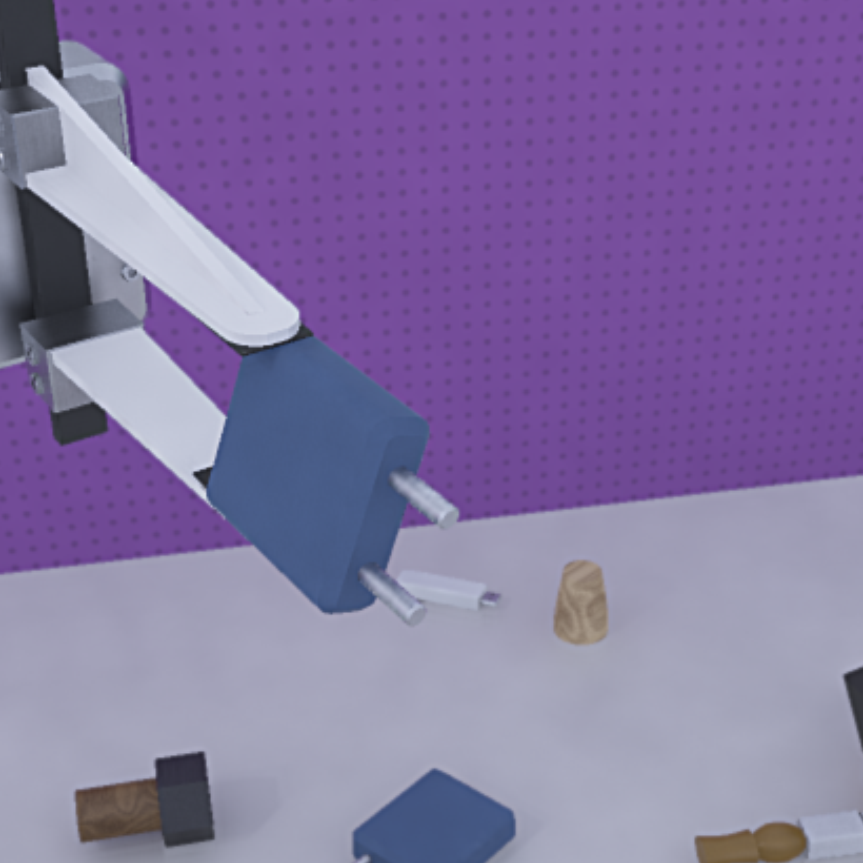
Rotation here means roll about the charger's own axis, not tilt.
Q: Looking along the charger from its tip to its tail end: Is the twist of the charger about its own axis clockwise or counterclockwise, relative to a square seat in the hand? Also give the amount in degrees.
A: 20° clockwise
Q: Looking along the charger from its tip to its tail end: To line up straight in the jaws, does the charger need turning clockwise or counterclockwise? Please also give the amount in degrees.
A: 20° counterclockwise
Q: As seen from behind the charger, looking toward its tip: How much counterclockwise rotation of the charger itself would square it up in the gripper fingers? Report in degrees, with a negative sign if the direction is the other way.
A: -20
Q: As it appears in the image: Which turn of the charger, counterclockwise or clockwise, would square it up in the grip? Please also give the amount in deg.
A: 20° counterclockwise
